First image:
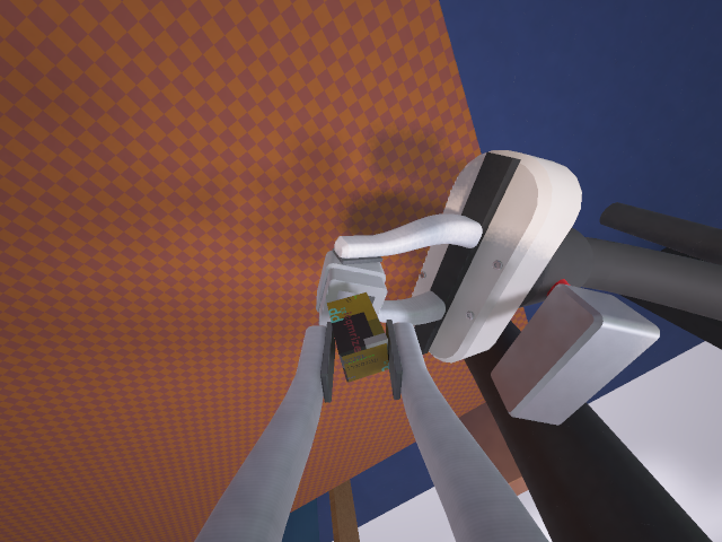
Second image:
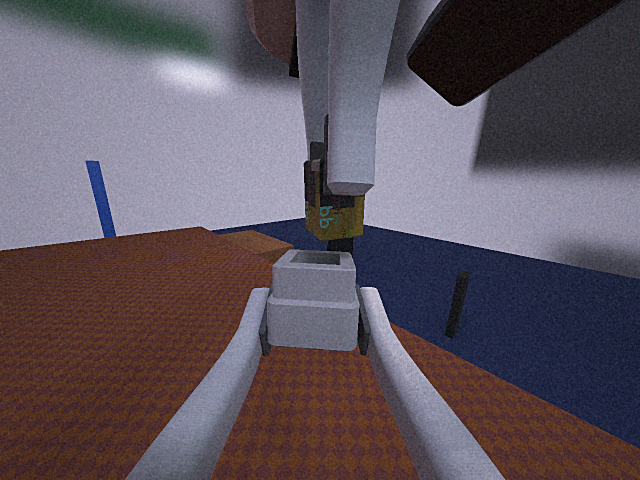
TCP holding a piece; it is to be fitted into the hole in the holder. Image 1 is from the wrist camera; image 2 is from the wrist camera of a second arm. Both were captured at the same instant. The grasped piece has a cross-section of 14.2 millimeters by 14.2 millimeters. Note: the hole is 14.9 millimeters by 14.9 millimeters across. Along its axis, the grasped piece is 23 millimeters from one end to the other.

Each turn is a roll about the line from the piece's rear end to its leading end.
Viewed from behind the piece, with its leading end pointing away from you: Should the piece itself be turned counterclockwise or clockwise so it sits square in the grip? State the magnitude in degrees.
Clockwise, 6°
